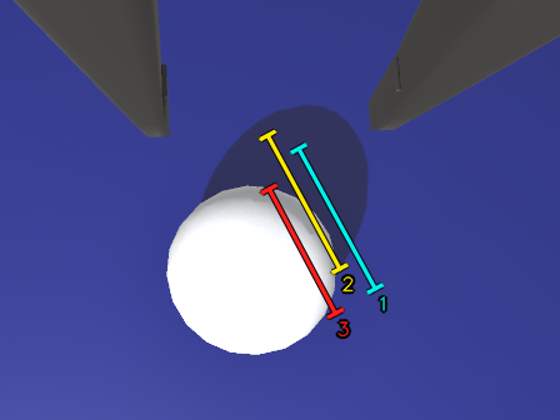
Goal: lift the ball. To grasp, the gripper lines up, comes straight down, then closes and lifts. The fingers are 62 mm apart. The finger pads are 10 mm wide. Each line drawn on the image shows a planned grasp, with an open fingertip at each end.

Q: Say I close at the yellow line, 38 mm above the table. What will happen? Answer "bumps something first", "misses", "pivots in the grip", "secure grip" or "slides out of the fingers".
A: bumps something first
